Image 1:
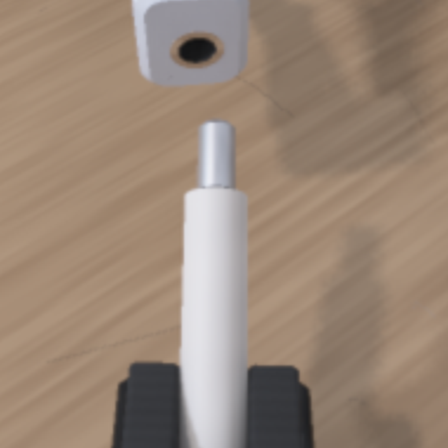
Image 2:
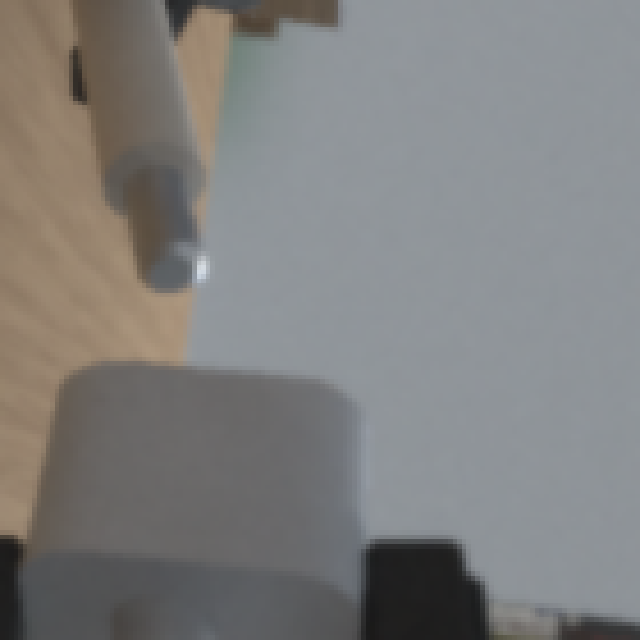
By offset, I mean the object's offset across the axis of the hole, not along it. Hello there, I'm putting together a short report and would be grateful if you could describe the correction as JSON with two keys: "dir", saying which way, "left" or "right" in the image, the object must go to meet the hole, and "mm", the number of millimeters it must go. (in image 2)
{"dir": "right", "mm": 3.1}

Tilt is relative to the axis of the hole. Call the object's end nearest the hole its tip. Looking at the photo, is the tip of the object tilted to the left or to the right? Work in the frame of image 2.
To the right.

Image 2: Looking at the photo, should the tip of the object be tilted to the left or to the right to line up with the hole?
To the left.

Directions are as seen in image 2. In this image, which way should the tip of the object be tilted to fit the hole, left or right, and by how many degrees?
Left, 14.7 degrees

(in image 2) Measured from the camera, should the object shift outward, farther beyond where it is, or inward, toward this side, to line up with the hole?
Outward

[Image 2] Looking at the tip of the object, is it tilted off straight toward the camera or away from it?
Toward

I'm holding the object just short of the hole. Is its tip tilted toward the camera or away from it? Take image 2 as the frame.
Toward the camera.

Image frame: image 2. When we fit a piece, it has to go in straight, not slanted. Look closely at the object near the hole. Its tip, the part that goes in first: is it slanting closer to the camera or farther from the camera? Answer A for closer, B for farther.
A
